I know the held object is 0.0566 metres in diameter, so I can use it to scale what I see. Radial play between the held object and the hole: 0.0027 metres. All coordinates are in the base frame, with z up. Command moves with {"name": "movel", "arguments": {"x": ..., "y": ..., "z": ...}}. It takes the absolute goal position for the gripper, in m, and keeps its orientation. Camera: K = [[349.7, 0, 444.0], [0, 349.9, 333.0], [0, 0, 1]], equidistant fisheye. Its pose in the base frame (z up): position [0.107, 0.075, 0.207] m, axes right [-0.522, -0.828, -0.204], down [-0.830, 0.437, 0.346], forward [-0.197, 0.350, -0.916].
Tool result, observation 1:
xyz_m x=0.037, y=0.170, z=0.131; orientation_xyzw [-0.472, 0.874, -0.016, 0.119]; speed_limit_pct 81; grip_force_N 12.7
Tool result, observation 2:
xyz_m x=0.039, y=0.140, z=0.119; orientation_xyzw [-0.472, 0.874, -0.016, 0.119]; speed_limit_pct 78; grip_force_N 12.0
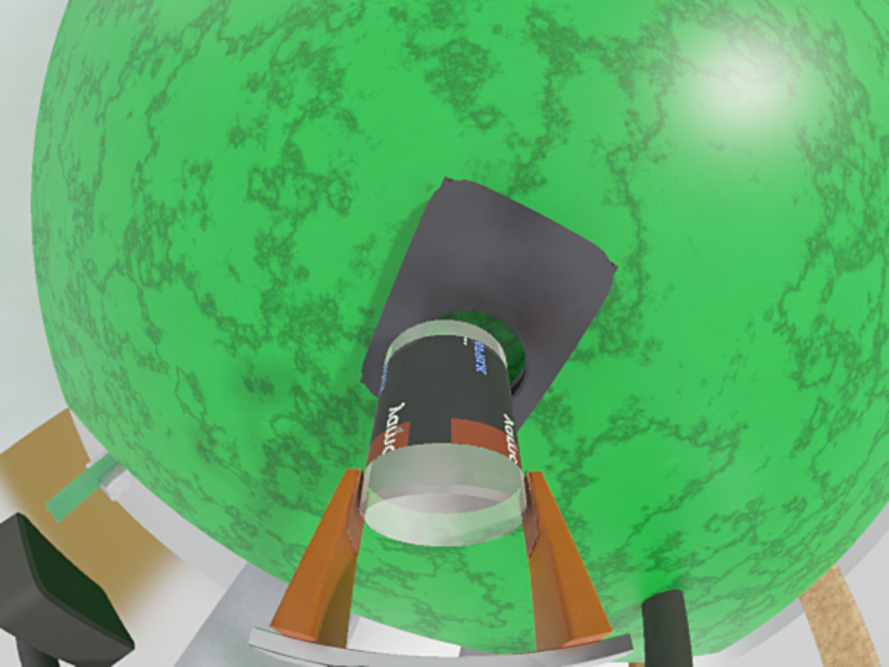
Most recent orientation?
[-0.472, 0.874, -0.016, 0.119]
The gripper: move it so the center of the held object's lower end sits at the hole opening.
{"name": "movel", "arguments": {"x": 0.025, "y": 0.139, "z": 0.092}}
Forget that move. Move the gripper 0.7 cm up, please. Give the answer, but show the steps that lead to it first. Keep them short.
Now at x=0.039, y=0.140, z=0.119
Move by x=0.000, y=0.000, z=0.007
x: 0.039 + 0.000 = 0.039
y: 0.140 + 0.000 = 0.140
z: 0.119 + 0.007 = 0.126
Answer: {"name": "movel", "arguments": {"x": 0.039, "y": 0.140, "z": 0.126}}
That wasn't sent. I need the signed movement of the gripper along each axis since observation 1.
x=0.002, y=-0.030, z=-0.012
